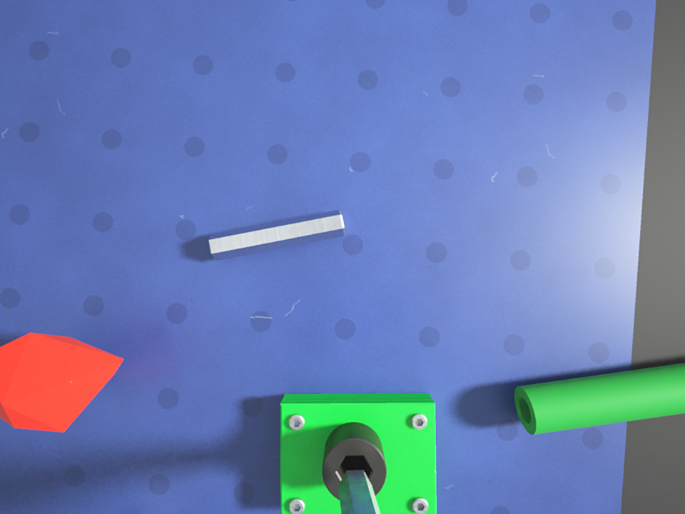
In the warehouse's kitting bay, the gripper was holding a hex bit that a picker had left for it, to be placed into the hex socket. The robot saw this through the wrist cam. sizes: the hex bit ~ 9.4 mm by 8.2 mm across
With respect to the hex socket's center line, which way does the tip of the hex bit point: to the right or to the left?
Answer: left
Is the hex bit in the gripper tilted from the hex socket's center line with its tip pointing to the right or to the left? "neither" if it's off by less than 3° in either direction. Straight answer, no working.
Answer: left
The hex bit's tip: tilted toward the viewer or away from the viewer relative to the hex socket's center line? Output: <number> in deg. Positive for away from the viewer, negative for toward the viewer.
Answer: +4
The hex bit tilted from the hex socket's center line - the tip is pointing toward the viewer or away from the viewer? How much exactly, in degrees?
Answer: away, 4°
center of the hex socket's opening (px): (354, 471)
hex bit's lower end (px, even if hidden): (354, 484)
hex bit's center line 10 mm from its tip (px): (358, 504)
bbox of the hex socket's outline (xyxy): [338, 456, 370, 487]
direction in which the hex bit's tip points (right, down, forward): [-0.09, 0.10, 0.99]
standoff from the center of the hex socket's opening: 7 mm
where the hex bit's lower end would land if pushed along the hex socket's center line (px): (354, 471)
